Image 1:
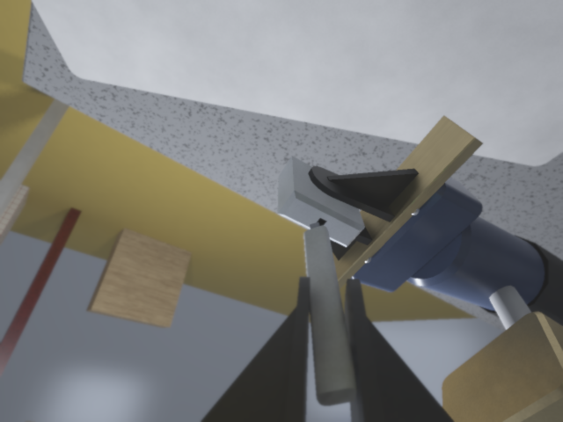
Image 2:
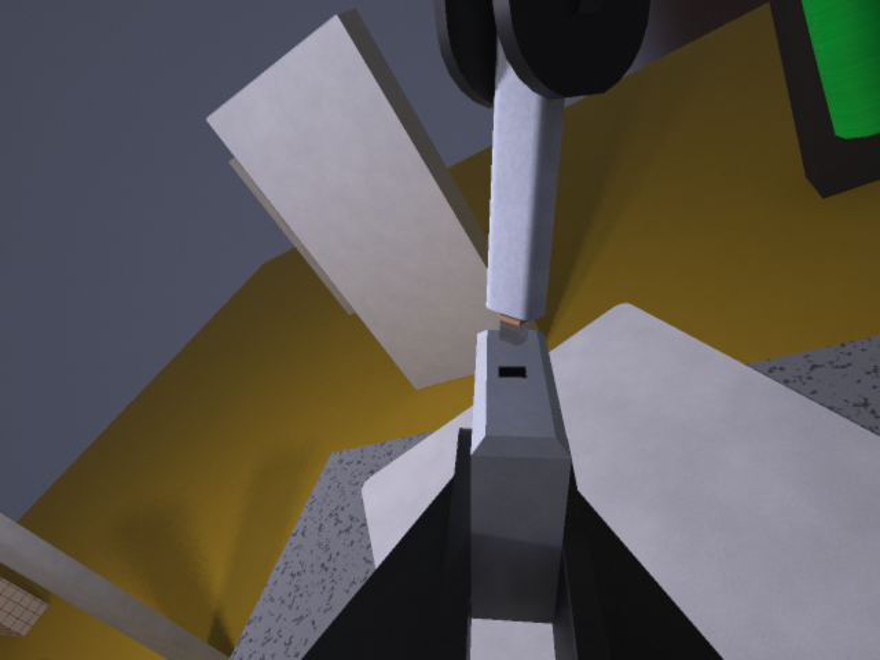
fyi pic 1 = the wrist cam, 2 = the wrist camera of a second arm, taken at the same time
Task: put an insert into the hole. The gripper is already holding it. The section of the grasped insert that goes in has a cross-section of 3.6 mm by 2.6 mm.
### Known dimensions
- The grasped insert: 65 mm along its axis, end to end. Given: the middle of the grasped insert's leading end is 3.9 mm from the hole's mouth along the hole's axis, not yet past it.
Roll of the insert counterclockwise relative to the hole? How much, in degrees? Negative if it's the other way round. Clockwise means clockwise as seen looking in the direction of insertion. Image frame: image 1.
-38

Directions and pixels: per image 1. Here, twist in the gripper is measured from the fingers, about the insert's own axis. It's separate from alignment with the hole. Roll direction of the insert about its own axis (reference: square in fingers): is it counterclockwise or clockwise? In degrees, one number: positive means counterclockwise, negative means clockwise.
20

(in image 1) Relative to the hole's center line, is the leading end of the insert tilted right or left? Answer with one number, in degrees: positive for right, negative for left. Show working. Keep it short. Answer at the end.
Leading end at [315, 225]
50 mm back along its center line: [329, 336]
If it were straight, that would be at [331, 340]
The difference has a component of 1.0 px left
At about 3.95 px/mm, that's 1.0 / 3.95 = 0.3 mm
Its rear end leans asin(0.3 / 50) = 0° that way
Answer: 0

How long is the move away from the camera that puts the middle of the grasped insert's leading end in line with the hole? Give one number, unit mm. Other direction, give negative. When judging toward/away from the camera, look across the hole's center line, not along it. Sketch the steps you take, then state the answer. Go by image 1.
Image 1: leading end at [315, 225], hole at [320, 223]
Image 2: leading end at [513, 340], hole at [512, 371]
Let g be the gap along the axis, d the offset away from image 1's camera, and s the offset to the right in image 1
s ≈ -2.3 mm
In image 1 it looks 0.6 mm out along the axis: 0.59 g + 0.81 d + 0.01 s = 0.6
In image 2 it looks 5.0 mm out along the axis: 0.86 g - 0.36 d - 0.37 s = 5.0
Solving: g = 3.9 mm, d = -2.1 mm
Answer: 2.1

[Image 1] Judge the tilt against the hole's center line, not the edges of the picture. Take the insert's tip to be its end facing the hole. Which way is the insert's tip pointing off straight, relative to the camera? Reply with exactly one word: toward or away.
away

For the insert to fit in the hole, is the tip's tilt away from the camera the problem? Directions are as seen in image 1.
Yes

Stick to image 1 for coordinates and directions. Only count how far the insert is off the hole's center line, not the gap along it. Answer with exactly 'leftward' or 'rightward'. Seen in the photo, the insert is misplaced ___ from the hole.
leftward

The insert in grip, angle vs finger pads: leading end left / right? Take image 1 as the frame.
left
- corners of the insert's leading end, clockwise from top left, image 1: [309, 224], [318, 221], [320, 226], [311, 229]
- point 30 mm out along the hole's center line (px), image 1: [329, 277]
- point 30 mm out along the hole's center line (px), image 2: [520, 172]
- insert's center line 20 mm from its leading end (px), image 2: [521, 212]
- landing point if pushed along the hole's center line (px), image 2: [512, 361]
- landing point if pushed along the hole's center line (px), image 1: [314, 219]
